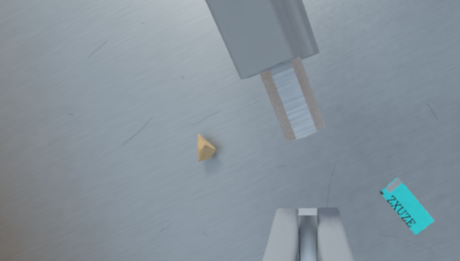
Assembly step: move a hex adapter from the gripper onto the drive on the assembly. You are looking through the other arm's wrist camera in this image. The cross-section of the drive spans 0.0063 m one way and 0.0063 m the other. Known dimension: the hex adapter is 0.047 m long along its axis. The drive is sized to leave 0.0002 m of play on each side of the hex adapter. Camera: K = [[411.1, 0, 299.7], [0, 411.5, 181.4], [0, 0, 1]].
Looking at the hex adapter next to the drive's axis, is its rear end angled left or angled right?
Left
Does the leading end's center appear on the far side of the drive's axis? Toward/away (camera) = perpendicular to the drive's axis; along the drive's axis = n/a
No
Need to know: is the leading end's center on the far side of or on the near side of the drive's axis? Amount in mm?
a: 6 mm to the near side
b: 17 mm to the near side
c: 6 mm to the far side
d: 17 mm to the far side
a
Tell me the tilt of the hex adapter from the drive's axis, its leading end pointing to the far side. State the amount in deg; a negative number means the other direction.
-4
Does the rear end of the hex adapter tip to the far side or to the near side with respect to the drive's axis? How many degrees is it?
4° to the far side
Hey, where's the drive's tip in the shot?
(307, 211)
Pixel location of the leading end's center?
(306, 134)
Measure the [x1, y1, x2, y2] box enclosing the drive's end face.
[298, 208, 317, 215]
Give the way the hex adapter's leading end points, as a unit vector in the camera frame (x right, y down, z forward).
[0.36, 0.91, 0.22]
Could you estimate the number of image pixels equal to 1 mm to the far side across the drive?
1.1
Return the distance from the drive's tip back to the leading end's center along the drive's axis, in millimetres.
28
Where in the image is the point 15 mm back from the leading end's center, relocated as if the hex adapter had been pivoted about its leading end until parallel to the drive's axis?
(305, 84)
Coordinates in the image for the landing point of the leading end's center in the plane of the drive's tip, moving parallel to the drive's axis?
(307, 217)
